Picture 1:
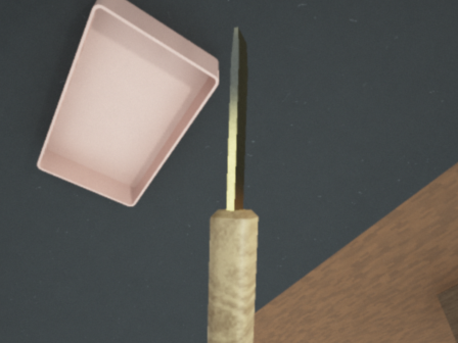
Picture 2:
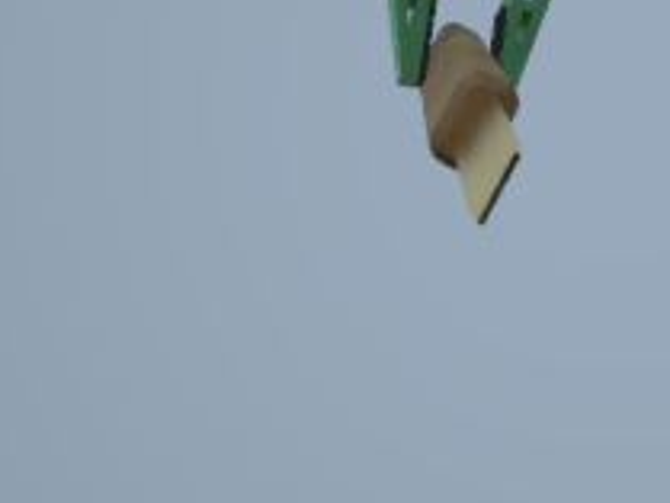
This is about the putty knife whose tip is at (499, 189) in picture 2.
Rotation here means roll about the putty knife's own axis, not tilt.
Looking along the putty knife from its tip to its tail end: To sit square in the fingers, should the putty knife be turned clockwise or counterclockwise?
counterclockwise
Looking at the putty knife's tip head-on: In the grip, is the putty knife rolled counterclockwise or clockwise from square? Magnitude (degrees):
clockwise, 17°
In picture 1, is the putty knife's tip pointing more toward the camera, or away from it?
away
